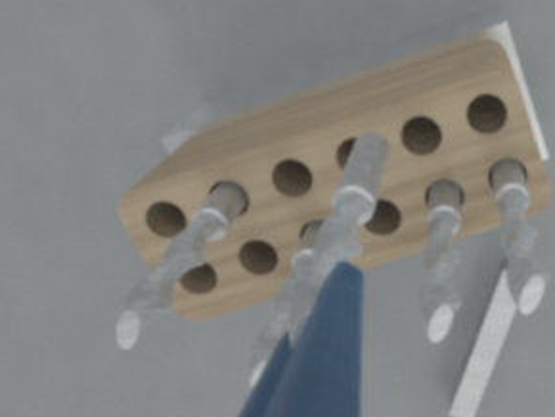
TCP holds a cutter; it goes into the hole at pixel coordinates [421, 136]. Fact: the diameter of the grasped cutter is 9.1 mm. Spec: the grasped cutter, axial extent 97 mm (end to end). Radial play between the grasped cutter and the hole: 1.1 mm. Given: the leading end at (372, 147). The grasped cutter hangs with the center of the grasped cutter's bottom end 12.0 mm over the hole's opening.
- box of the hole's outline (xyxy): [400, 115, 441, 155]
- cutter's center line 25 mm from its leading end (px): (361, 178)
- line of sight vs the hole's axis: 16 deg
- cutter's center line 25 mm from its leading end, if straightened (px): (361, 178)
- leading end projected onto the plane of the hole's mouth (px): (376, 135)
